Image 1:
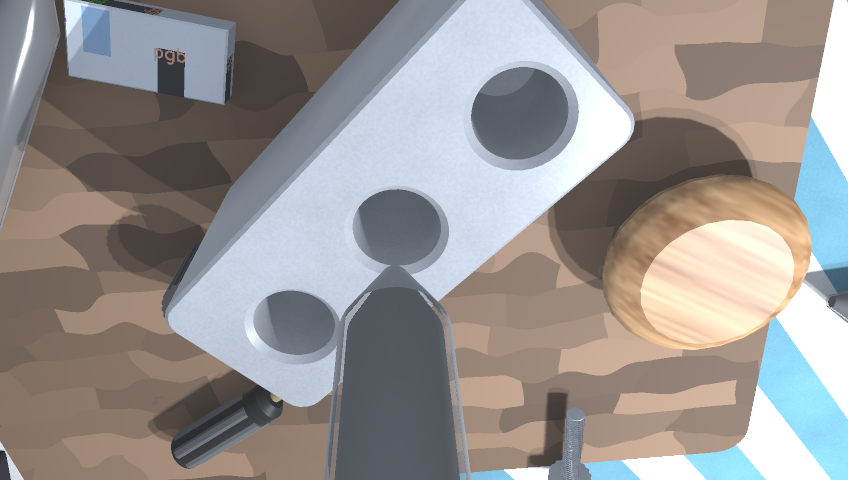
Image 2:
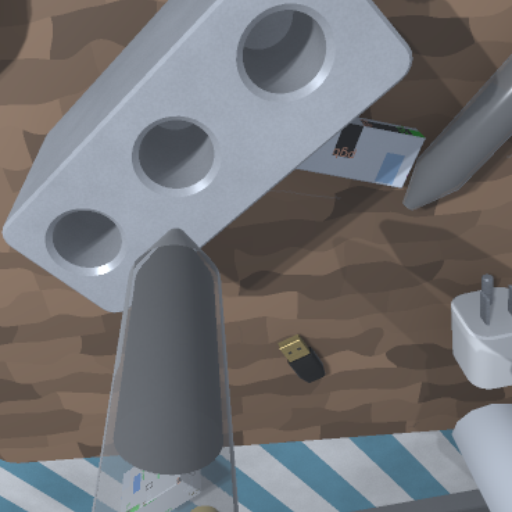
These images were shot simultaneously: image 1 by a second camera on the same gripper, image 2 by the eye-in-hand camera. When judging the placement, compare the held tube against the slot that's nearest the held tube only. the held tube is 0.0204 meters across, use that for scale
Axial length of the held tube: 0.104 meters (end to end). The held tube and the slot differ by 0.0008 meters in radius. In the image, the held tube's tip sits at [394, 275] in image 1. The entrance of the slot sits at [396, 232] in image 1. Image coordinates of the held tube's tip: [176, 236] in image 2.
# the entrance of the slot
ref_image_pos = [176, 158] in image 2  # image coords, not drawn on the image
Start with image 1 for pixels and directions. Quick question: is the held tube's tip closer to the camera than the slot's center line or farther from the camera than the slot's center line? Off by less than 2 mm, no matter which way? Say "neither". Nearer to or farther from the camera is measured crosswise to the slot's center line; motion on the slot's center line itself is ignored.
closer
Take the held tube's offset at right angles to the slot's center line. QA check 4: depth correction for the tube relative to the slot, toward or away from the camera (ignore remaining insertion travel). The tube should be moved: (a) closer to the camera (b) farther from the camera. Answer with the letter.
b
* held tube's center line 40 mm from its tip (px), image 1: [396, 425]
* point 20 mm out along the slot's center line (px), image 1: [394, 278]
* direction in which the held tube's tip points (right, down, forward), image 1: [-0.04, -0.52, 0.85]
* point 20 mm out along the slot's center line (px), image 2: [177, 192]
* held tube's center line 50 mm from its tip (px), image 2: [169, 401]
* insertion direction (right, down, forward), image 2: [-0.01, -0.52, 0.86]
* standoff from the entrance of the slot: 29.3 mm
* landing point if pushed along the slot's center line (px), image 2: [175, 180]
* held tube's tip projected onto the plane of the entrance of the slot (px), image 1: [397, 206]
